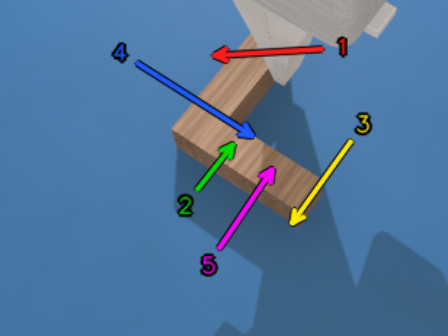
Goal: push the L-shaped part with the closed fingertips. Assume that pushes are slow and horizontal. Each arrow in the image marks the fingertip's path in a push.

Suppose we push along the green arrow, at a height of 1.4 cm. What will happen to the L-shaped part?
It slides along with almost no turn.
